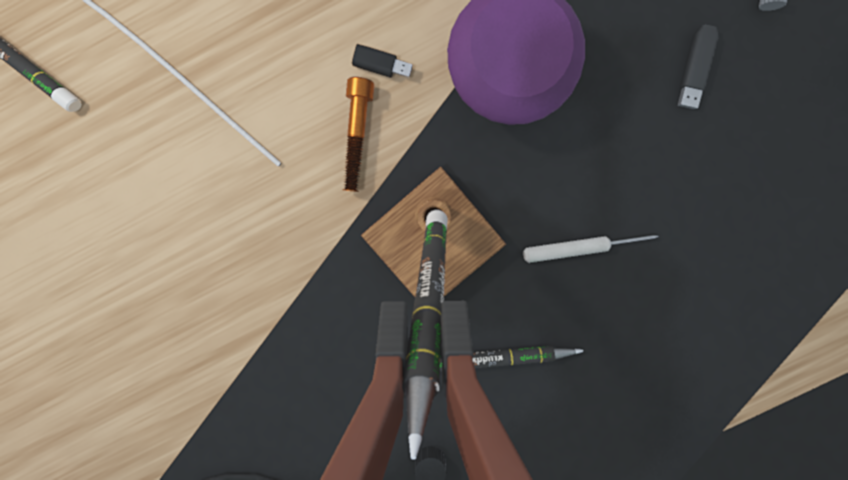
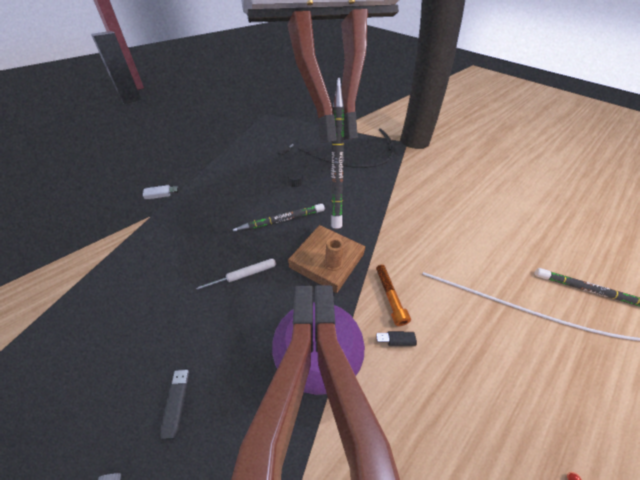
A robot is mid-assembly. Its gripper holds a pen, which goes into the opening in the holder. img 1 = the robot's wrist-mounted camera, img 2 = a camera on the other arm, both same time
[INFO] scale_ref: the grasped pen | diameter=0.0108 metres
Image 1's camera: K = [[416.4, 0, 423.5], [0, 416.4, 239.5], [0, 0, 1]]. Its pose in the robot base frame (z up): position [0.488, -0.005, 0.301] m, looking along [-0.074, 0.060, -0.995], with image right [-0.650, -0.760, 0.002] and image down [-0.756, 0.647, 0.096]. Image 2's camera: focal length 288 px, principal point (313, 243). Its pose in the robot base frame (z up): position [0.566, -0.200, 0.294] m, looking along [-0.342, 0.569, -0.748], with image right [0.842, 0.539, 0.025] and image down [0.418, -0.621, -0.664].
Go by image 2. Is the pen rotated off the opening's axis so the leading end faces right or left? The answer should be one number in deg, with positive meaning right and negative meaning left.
+6
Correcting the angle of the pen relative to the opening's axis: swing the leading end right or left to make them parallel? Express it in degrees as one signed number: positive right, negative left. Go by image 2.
-6
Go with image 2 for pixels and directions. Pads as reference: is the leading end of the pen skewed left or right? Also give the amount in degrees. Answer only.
4° left
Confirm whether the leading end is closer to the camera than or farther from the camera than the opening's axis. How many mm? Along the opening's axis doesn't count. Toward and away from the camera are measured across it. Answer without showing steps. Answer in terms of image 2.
0.4 mm closer
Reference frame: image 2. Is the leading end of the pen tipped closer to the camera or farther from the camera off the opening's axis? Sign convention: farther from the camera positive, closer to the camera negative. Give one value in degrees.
-23
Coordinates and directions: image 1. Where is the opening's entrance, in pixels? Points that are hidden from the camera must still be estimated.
(434, 216)
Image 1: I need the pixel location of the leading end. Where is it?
(437, 218)
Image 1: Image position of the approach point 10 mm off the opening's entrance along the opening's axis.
(434, 217)
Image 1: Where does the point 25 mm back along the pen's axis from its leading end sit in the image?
(434, 241)
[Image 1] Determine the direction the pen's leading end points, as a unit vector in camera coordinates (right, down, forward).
[0.07, -0.48, 0.88]
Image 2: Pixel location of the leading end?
(336, 226)
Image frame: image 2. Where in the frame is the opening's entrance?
(335, 243)
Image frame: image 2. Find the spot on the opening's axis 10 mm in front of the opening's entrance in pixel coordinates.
(336, 237)
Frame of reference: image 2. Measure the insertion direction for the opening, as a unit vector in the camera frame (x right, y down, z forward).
[-0.03, 0.66, 0.75]
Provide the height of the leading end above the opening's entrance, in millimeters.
27.0
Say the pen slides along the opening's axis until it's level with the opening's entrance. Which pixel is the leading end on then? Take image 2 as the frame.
(334, 243)
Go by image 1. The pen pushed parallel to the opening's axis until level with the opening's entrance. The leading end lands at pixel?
(435, 216)
